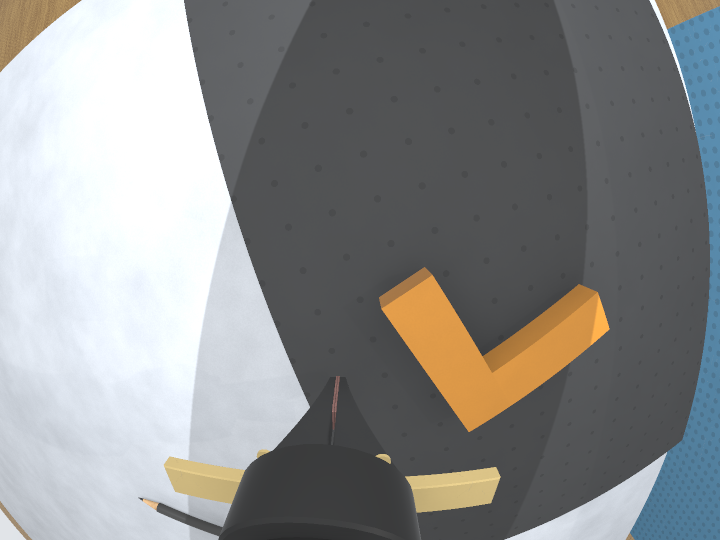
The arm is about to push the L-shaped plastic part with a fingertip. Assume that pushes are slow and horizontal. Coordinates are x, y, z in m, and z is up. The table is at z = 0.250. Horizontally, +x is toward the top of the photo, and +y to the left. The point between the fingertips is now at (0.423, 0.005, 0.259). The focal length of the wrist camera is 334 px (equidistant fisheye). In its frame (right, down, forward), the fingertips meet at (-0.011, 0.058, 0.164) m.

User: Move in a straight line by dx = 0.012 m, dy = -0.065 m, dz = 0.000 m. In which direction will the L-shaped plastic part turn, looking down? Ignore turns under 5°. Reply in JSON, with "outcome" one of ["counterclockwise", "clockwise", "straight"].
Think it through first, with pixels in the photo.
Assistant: The push goes from (338, 384) to (464, 361).
In the photo, it goes mostly right.
The center of mass is at (497, 351).
The push's line passes through the center of mass.
Pushing right, through the center of mass, slides it with almost no turn.
Answer: {"outcome": "straight"}

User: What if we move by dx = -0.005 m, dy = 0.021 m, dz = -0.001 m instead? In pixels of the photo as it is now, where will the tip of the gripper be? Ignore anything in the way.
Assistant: (299, 390)

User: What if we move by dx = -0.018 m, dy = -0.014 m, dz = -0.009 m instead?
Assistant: (364, 403)

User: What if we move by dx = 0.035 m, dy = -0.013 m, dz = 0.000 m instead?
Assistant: (364, 320)
